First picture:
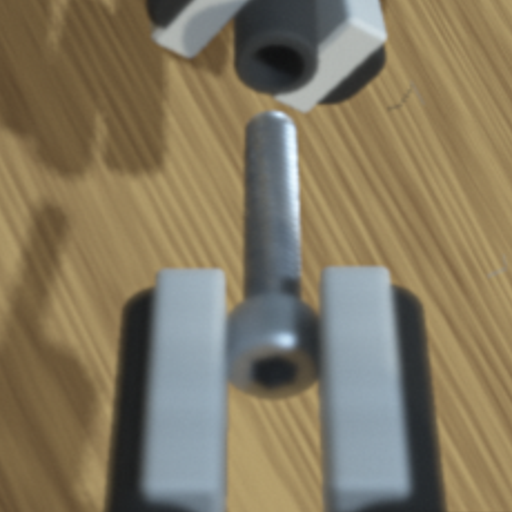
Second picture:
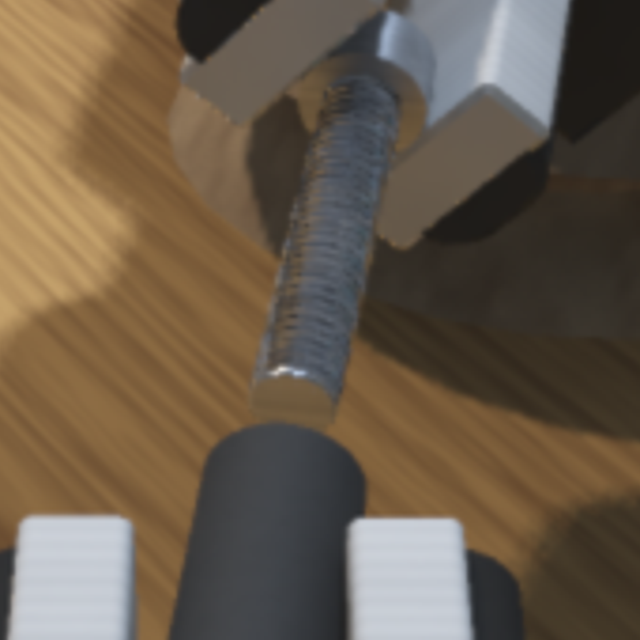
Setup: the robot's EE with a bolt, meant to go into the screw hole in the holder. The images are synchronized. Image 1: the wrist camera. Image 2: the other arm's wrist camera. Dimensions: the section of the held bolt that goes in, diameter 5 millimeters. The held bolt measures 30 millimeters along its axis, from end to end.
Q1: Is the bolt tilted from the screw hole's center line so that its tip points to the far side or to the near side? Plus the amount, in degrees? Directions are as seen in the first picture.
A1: Far side, 4 degrees
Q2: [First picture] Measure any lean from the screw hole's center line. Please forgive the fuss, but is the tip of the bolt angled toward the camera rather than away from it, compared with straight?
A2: No
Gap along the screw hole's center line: 7.3 mm
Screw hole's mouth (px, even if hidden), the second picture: (285,479)
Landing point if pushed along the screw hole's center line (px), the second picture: (274,503)
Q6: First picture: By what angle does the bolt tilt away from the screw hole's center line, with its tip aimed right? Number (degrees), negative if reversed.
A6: 0
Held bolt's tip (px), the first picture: (270,130)
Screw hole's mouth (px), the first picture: (276,66)
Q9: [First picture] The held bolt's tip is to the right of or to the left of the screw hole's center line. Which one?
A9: Left
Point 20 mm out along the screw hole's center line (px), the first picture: (279,215)
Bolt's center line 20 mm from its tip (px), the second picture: (348,165)
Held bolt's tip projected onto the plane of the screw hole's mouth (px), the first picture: (269,79)
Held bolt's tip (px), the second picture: (291,406)
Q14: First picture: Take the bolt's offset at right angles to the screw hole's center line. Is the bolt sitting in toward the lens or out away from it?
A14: out
